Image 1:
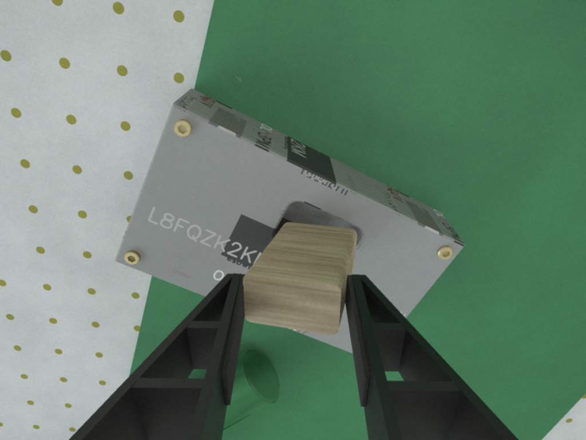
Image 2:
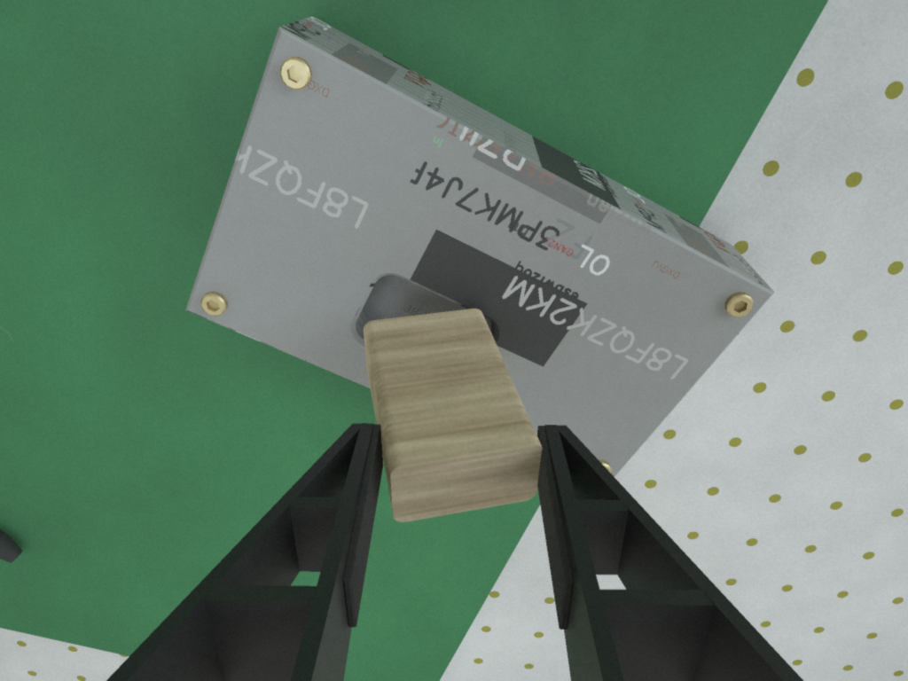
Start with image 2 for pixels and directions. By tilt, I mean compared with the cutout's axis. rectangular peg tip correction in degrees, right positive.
15.3
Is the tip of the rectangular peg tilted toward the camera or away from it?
toward
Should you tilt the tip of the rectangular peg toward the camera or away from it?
away
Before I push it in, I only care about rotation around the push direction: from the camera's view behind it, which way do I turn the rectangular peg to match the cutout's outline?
Clockwise
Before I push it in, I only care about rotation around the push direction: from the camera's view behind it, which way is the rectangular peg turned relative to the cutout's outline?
Counterclockwise
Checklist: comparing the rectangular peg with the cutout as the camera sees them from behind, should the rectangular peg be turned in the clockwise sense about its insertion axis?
Yes
